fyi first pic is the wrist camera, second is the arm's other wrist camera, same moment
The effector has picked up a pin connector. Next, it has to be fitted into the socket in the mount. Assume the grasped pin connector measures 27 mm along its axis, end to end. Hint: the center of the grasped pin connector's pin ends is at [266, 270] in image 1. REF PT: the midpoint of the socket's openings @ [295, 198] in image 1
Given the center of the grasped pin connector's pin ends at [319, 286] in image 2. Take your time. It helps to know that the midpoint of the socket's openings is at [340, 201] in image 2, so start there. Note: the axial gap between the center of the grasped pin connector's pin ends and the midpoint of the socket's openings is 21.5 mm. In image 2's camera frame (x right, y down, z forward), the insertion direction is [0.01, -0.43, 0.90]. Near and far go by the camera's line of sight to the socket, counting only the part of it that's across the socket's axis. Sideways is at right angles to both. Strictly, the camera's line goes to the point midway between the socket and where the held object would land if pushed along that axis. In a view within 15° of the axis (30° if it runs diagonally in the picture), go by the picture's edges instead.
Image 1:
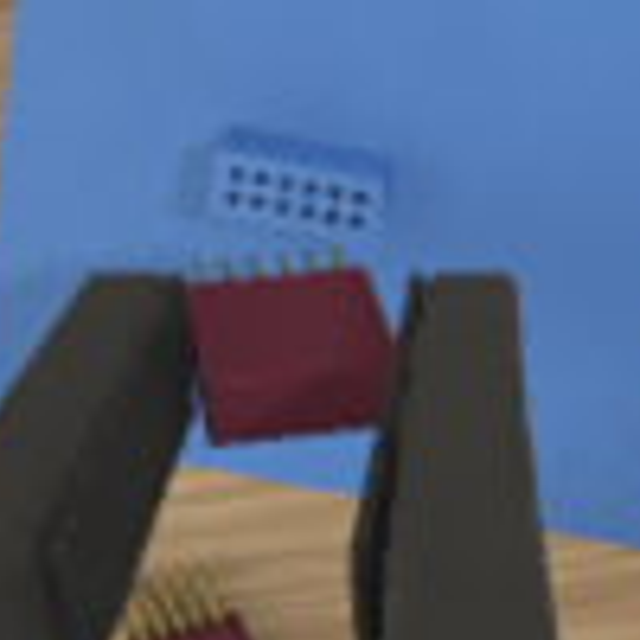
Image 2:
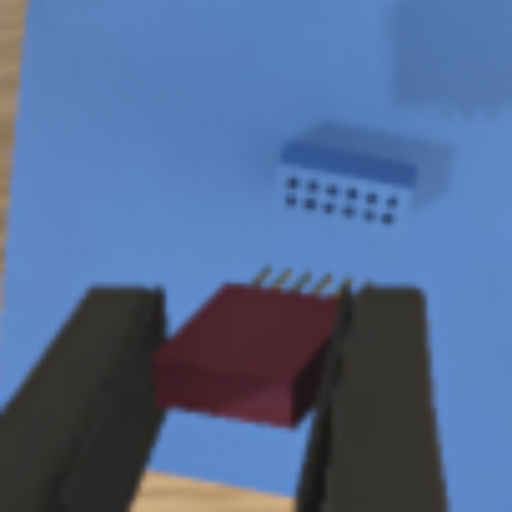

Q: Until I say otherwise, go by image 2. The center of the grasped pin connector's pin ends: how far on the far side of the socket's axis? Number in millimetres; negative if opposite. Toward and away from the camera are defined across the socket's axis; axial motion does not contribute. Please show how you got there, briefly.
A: Image 2: tip at [319, 286], socket at [340, 201]
Image 1: tip at [266, 270], socket at [295, 198]
Let g be the gap along the axis, d the offset away from image 2's camera, and s the offset to the right in image 2
s ≈ 0.0 mm
In image 2 it looks 10.3 mm out along the axis: 0.43 g + 0.9 d = 10.3
In image 1 it looks 7.1 mm out along the axis: 0.37 g - 0.92 d + 0.13 s = 7.1
Solving: g = 21.8 mm, d = 1.0 mm
Answer: +1.0

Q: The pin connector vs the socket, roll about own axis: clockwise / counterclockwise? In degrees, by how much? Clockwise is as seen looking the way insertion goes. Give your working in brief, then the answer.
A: Across its tip, its midline runs from [269, 279] to [370, 293]
Matched to the socket, that would run from [269, 269] to [369, 303]
So it's rolled about 12° counterclockwise
Answer: counterclockwise, 12°

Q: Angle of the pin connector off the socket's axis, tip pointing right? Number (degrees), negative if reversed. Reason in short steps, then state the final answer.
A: Tip at [319, 286]
20 mm back along its center line: [249, 363]
If it were straight, that would be at [297, 373]
The difference has a component of 49.2 px left
At about 9.38 px/mm, that's 49.2 / 9.38 = 5.2 mm
Its back end leans asin(5.2 / 20) = 15° that way, so its tip points right
Answer: +15
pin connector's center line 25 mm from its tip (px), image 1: [302, 393]
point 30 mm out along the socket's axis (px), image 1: [249, 316]
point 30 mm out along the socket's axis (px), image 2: [312, 313]
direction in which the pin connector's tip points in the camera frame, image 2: [0.27, -0.38, 0.88]
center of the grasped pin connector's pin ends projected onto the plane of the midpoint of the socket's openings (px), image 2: [338, 208]
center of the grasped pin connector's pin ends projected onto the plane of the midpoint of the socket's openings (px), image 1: [298, 189]

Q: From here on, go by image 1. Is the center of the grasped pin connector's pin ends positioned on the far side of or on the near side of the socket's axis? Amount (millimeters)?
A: near side, 1.0 mm

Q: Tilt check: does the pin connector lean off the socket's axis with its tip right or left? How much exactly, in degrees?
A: left, 15°

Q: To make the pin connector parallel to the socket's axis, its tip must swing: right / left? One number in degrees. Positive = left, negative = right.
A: -15
